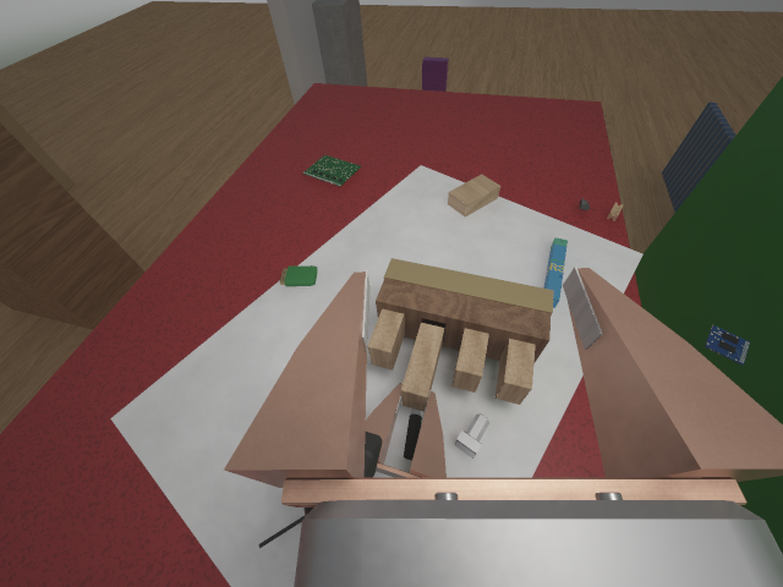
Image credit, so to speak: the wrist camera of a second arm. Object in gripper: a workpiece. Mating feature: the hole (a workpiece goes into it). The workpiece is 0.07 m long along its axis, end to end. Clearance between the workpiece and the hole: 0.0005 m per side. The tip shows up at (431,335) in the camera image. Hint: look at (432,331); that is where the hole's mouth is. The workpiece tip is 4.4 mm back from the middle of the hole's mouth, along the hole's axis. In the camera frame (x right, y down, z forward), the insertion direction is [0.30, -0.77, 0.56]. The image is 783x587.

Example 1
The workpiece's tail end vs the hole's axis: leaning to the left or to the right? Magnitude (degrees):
0°
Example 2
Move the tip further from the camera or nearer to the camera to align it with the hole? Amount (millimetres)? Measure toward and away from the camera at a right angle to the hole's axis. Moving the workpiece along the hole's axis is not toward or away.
Can't tell exactly from this view: probably between 8 mm nearer and 2 mm further. A closer look or another angle would help.
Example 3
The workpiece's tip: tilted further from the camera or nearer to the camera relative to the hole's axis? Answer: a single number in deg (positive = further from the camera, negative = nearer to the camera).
0
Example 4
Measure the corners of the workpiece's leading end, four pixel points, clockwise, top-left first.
(421,322), (443,327), (441,346), (420,341)
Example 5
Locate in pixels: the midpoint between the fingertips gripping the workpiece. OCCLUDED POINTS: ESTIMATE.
(417,389)
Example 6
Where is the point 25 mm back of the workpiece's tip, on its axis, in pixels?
(425,356)
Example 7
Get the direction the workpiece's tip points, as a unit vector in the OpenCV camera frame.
[0.30, -0.77, 0.56]
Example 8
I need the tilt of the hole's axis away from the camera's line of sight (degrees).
60°
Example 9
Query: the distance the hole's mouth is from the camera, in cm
35.0 cm
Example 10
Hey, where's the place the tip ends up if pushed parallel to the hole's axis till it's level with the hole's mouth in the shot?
(432,331)
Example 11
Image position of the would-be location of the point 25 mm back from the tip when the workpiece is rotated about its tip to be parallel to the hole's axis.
(425,356)
